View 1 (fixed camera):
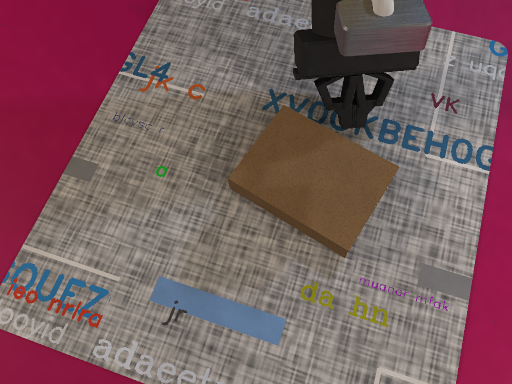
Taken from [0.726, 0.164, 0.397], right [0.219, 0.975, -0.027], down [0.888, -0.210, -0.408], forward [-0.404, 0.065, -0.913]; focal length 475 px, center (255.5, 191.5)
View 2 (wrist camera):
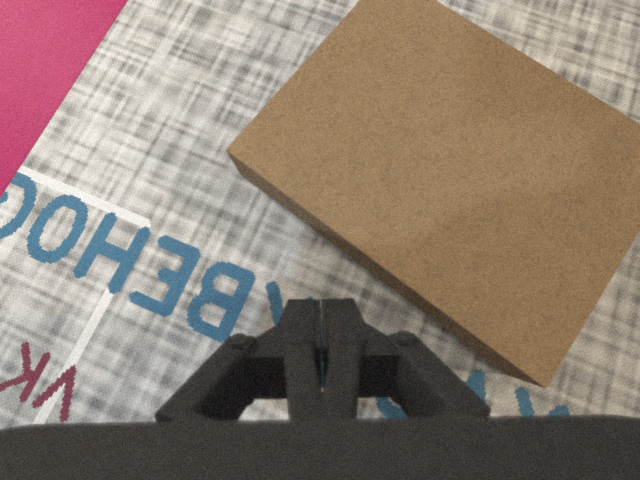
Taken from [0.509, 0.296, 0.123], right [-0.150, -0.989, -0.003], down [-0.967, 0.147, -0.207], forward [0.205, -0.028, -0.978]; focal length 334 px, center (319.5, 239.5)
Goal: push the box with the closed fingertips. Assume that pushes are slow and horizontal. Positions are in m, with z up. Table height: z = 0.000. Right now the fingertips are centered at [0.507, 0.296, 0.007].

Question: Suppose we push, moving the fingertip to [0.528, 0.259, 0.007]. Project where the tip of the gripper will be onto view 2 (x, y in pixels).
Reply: [417, 239]

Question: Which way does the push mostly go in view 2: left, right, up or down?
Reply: right

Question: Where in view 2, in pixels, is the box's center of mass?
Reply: [443, 164]

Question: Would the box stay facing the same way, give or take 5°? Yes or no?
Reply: No

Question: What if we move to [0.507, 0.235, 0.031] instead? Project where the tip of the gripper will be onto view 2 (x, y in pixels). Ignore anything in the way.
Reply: [543, 284]

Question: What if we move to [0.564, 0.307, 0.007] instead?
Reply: [270, 166]
